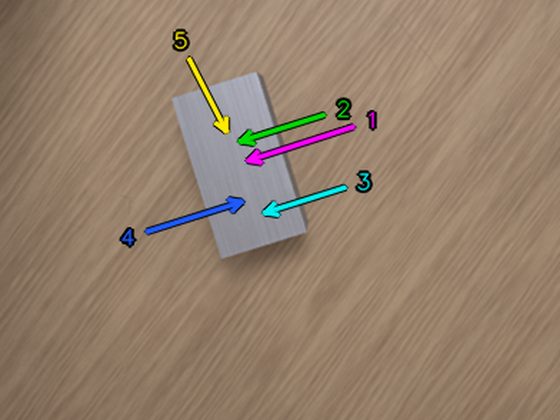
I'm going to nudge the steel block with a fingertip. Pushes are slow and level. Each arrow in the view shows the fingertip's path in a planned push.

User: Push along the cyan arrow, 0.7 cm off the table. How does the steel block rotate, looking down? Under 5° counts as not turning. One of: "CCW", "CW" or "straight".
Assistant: CW
